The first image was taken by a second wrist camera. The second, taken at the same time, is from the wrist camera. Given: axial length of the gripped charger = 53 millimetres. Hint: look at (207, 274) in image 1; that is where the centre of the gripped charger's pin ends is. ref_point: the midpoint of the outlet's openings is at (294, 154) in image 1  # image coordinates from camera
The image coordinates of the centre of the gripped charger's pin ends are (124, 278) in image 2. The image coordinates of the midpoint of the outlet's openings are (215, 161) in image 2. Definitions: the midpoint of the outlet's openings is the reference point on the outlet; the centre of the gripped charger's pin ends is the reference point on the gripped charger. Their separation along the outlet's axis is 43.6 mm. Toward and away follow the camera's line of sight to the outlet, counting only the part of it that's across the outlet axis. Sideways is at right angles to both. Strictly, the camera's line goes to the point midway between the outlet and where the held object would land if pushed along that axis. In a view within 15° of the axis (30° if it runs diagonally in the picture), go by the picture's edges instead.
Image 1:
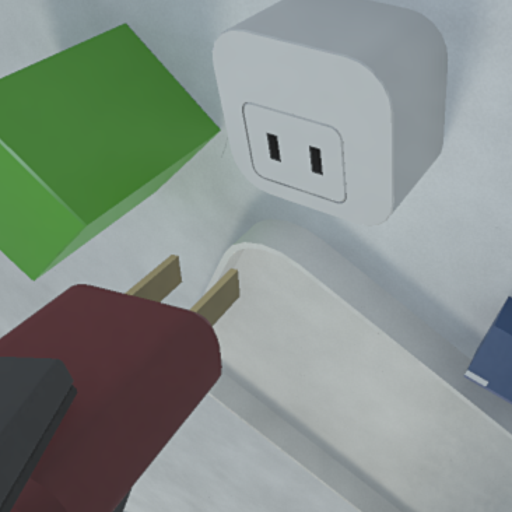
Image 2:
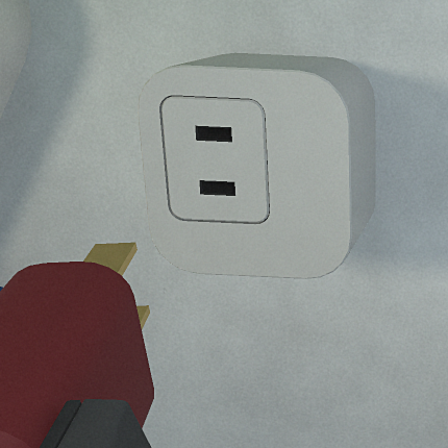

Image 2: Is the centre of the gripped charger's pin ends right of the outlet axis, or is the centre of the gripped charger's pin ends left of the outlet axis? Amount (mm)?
0.8 mm right
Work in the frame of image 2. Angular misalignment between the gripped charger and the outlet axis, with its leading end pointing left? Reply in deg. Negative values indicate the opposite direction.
10
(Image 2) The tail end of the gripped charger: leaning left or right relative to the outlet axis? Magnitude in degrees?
10° right
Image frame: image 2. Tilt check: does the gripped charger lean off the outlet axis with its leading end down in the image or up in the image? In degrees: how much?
10° up
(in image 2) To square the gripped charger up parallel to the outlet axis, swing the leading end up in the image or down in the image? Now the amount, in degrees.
10° down
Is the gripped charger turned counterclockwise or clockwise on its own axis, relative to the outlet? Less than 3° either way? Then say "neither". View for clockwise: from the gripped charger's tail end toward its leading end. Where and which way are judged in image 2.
neither
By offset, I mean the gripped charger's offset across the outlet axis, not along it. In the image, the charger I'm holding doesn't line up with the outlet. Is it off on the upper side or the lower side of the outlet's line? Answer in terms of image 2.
lower
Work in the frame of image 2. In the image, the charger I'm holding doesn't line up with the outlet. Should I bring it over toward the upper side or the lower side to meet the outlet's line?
upper
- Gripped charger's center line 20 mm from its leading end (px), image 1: (138, 339)
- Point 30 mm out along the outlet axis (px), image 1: (214, 223)
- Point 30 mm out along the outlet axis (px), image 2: (150, 199)
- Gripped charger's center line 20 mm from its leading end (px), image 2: (81, 351)
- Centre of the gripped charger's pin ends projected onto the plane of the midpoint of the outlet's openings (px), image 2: (223, 203)
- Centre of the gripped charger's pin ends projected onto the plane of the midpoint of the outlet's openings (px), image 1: (327, 160)
